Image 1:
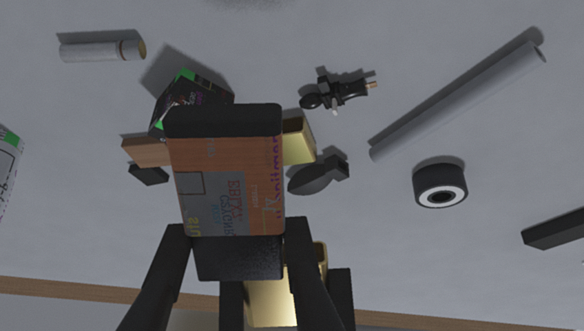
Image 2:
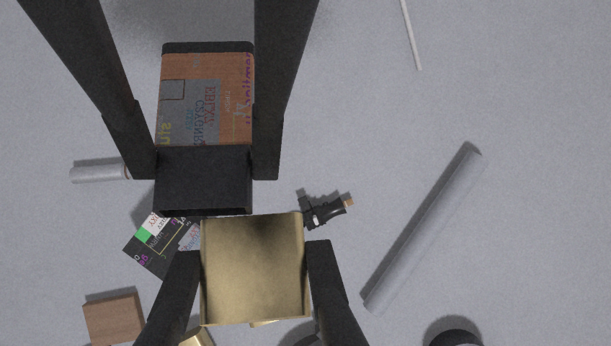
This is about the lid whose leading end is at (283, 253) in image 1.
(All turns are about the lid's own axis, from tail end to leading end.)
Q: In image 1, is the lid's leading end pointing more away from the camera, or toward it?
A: toward
